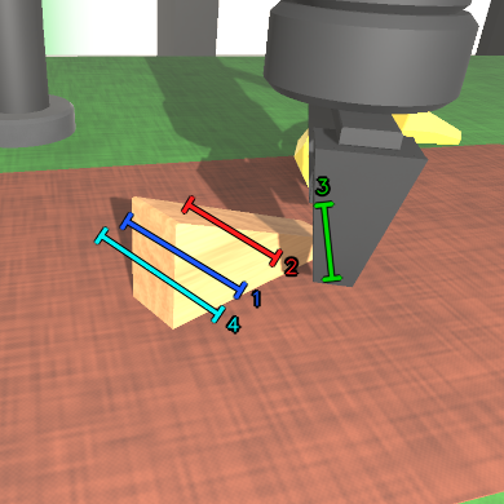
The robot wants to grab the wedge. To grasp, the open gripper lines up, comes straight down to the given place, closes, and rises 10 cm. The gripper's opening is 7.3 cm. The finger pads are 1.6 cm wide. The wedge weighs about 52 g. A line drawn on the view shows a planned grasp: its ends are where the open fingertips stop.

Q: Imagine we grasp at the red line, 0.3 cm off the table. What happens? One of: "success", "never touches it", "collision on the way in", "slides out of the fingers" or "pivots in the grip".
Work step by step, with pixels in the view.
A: Open fingertips: [188, 204] and [276, 257]
Way in: a finger hits the wedge at [274, 230].
Answer: collision on the way in
